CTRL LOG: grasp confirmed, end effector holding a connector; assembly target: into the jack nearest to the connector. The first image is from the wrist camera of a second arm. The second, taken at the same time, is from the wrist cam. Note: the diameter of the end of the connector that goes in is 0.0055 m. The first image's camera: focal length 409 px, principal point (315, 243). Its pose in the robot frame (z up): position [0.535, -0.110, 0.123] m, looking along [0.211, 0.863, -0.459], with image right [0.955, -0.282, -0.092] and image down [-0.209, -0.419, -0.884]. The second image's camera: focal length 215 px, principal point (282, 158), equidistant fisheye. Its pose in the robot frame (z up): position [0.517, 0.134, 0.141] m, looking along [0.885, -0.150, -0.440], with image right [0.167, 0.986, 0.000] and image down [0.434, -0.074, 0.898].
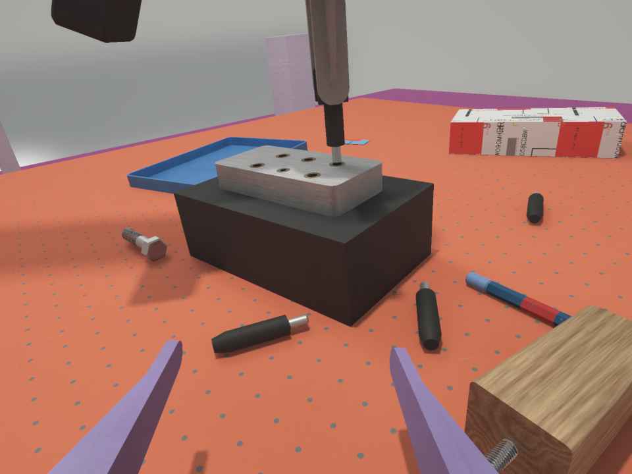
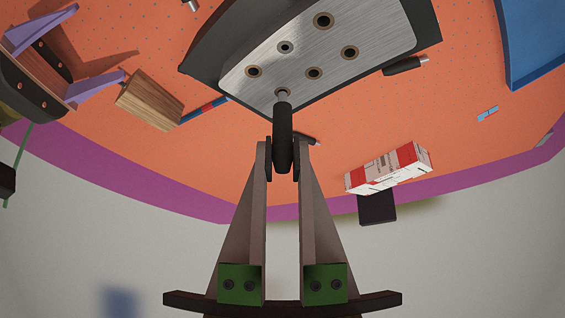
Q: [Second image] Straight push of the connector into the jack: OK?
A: Yes. It's lined up and straight, so push it straight in.
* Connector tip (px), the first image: (337, 162)
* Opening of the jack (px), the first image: (337, 164)
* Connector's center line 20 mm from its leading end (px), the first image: (334, 128)
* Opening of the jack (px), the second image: (282, 92)
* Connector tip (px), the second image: (282, 93)
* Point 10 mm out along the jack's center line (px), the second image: (282, 105)
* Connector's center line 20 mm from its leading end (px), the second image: (282, 120)
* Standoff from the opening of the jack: 0.8 mm
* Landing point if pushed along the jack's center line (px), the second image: (282, 92)
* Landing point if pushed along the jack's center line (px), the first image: (337, 164)
